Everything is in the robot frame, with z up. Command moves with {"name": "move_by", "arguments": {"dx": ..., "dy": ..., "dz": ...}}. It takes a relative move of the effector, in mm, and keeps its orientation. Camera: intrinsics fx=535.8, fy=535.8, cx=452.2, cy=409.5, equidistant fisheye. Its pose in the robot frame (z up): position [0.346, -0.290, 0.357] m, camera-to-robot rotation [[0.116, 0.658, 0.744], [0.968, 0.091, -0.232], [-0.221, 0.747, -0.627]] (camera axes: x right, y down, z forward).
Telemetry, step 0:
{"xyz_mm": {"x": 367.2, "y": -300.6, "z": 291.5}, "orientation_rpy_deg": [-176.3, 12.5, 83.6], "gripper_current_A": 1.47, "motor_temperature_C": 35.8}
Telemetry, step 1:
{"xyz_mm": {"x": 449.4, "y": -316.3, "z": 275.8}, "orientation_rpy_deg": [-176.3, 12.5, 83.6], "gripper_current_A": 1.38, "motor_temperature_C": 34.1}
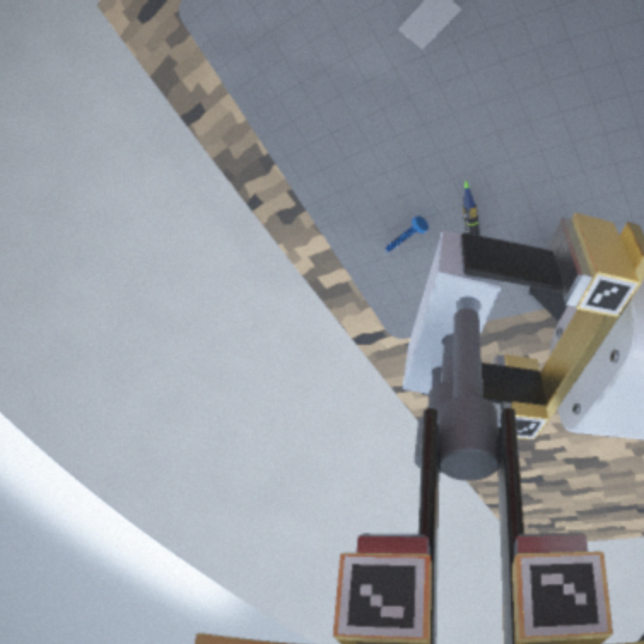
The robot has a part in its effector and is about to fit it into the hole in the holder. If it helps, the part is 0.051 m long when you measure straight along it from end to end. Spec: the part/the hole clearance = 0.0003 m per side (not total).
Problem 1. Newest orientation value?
[-176.3, 12.5, 83.6]
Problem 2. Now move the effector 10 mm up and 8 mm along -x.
{"name": "move_by", "arguments": {"dx": -8.0, "dy": 0.0, "dz": 10.0}}
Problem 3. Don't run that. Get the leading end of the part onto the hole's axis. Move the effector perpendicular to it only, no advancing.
{"name": "move_by", "arguments": {"dx": 12.2, "dy": -1.5, "dz": -0.8}}
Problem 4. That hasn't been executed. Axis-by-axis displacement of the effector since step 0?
{"x": 82.2, "y": -15.7, "z": -15.7}
